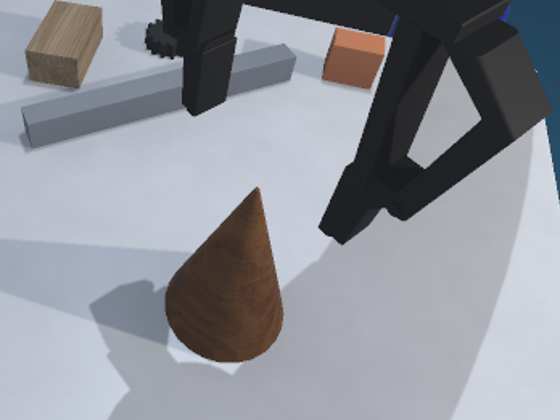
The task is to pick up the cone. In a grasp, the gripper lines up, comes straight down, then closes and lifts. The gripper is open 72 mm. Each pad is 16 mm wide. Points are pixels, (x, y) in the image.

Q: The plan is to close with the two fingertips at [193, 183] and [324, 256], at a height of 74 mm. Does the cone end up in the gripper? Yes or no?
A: Yes
